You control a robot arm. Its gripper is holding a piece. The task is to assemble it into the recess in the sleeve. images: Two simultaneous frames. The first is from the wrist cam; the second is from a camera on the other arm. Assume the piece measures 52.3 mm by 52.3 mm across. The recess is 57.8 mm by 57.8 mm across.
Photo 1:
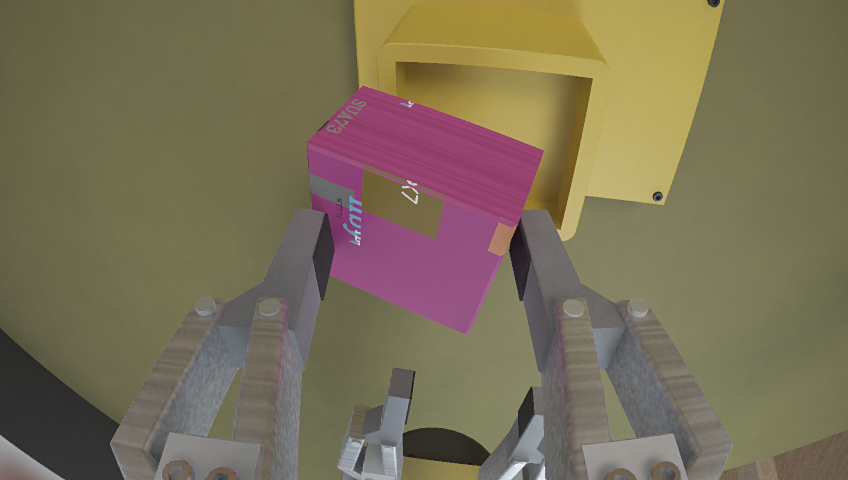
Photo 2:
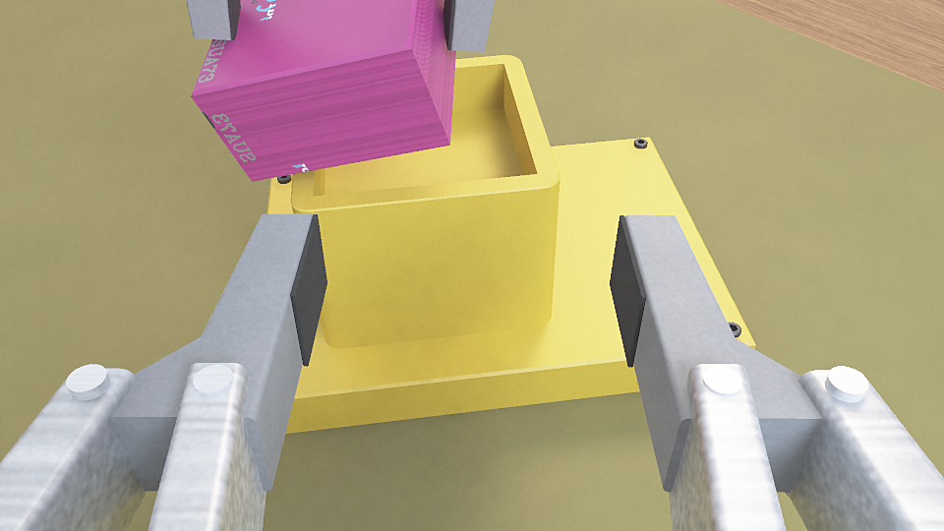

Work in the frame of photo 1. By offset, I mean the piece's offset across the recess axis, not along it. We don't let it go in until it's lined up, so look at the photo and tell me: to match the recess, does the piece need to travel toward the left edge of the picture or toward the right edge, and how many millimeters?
Toward the right edge, 14.2 mm

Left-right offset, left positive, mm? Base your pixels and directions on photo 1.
14.2 mm

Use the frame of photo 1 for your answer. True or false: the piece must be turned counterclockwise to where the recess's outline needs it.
True

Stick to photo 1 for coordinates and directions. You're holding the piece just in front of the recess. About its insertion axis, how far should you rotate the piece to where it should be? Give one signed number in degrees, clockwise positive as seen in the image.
-10°

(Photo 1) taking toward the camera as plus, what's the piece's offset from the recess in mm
-5.4 mm

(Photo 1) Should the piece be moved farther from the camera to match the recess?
No

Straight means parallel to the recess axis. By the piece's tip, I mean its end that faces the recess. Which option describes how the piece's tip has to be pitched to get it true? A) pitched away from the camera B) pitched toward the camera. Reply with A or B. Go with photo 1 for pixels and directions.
A

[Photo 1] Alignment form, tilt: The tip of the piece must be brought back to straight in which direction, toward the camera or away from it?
The tip must be brought back 8° away from the camera.

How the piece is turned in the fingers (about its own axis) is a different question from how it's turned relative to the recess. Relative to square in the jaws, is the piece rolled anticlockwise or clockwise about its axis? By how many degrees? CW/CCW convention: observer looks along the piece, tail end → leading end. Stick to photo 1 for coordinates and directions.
clockwise, 8°

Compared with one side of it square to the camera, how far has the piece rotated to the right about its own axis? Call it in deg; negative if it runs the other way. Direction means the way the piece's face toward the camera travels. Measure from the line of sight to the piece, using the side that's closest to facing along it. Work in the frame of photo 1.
-13

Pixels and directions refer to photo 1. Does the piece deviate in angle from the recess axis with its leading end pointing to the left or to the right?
right

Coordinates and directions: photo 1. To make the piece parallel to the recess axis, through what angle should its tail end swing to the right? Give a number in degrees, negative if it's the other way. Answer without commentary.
14
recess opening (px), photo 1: [487, 152]
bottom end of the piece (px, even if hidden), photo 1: [437, 182]
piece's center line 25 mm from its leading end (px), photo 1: [403, 239]
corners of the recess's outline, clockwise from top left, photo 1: [395, 61], [593, 78], [560, 229], [400, 214]
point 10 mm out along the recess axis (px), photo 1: [486, 169]
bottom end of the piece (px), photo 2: [361, 95]
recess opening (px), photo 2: [418, 122]
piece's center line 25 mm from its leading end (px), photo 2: [322, 17]
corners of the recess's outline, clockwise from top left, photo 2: [318, 80], [504, 63], [537, 174], [313, 196]
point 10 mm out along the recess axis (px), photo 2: [415, 92]
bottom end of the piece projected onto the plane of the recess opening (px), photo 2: [367, 136]
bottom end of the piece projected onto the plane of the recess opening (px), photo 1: [441, 160]

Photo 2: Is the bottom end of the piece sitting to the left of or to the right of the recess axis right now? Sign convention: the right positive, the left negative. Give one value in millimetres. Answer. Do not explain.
-14.6

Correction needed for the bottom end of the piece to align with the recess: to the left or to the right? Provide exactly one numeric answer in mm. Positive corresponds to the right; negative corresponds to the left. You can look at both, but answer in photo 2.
14.6
